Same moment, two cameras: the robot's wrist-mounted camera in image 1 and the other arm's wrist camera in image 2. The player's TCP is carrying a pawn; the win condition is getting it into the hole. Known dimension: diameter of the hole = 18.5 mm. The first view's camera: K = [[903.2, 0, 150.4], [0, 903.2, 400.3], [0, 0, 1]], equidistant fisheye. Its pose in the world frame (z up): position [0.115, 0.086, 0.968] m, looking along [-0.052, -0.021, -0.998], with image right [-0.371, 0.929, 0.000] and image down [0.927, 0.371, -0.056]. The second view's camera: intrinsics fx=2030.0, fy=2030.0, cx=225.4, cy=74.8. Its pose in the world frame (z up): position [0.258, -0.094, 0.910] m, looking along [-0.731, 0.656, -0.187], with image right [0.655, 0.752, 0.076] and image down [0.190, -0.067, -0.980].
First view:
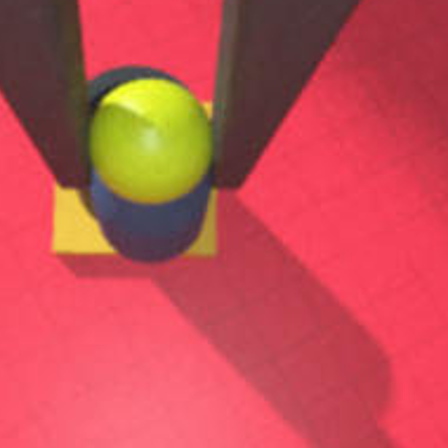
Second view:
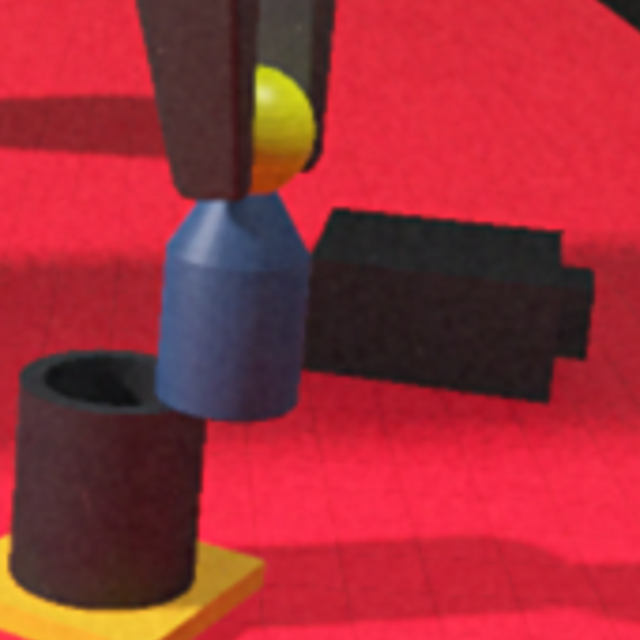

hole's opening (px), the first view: (133, 129)
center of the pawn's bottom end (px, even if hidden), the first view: (150, 211)
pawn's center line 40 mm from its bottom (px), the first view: (150, 127)
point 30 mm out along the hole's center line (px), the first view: (130, 55)
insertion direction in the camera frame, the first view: [0.00, 0.06, 1.00]
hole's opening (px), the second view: (115, 380)
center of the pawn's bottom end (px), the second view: (226, 398)
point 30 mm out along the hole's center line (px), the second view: (130, 152)
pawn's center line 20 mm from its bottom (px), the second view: (239, 245)
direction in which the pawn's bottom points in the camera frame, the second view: [-0.08, 0.98, 0.19]
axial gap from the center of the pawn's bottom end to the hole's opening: 0.1 mm
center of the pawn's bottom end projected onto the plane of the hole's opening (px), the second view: (226, 399)
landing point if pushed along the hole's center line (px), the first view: (150, 211)
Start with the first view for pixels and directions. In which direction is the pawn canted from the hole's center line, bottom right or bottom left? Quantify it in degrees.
0.0 deg
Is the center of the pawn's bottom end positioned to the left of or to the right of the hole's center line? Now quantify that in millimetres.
right, 2.4 mm
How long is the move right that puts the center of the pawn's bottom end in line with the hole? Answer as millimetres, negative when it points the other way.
-2.4
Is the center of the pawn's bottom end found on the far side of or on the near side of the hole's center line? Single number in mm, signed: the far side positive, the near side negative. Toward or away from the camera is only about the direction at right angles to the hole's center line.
-14.7
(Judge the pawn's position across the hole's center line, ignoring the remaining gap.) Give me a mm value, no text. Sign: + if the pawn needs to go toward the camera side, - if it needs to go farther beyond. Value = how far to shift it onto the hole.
-14.7
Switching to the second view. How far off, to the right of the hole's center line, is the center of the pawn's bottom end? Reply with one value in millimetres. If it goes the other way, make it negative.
14.3
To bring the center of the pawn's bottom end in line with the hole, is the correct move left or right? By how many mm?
left, 14.3 mm
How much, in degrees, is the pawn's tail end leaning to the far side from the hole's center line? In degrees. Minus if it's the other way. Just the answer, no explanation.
0.0
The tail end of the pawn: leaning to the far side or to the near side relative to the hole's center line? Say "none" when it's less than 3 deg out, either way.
none
